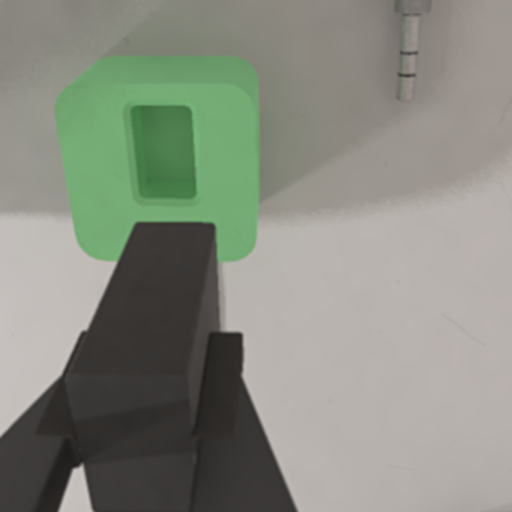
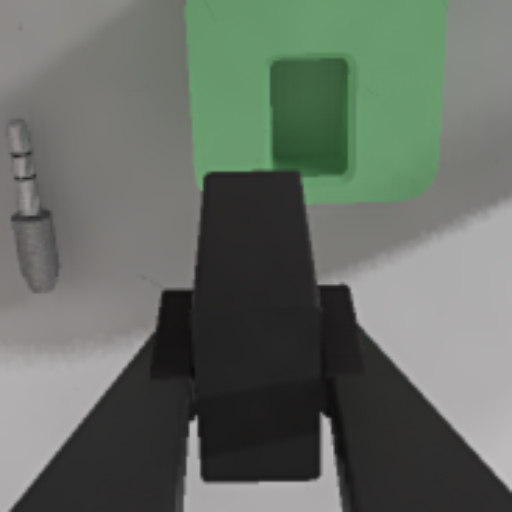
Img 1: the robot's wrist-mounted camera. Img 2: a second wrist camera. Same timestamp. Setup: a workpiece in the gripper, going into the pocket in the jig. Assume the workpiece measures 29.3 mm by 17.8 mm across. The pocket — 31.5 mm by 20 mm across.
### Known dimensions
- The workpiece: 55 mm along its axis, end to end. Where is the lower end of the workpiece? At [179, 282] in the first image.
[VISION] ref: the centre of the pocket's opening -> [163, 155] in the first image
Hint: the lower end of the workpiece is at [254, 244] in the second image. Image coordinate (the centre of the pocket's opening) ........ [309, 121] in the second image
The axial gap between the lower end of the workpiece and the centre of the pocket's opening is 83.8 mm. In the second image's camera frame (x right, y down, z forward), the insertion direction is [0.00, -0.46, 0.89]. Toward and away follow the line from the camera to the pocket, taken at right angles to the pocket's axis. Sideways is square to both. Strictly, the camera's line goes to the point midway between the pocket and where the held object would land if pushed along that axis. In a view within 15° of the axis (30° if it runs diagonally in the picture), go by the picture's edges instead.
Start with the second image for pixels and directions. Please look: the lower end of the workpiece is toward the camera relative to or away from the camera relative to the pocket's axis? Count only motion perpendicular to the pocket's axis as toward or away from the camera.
Toward
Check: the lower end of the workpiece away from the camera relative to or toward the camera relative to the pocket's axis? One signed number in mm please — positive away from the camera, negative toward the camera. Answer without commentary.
-3
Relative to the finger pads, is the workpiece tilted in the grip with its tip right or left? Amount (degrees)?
Right, 0.1 degrees
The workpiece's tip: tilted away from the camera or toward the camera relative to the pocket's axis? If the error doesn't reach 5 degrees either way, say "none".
none
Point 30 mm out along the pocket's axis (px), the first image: [149, 188]
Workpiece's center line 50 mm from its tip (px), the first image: [141, 428]
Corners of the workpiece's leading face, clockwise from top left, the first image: [132, 221], [216, 221], [220, 336], [146, 336]
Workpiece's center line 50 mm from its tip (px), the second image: [258, 380]
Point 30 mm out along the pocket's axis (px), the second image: [317, 159]
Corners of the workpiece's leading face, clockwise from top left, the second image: [203, 172], [301, 169], [302, 312], [210, 314]
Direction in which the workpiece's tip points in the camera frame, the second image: [0.00, -0.47, 0.88]
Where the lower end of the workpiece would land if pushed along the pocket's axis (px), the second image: [250, 116]
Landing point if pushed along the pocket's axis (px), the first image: [210, 161]
